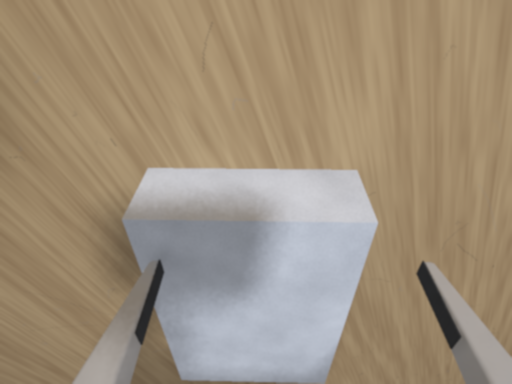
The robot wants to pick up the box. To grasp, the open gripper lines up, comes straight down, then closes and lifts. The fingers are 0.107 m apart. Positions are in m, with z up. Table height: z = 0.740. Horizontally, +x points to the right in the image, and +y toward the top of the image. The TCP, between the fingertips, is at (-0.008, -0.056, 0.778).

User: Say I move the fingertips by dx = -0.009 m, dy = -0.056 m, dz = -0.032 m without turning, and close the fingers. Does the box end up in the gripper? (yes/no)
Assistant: no

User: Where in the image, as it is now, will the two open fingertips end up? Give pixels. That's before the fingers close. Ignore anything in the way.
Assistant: (178, 281) and (353, 282)

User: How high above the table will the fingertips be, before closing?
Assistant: 0.006 m
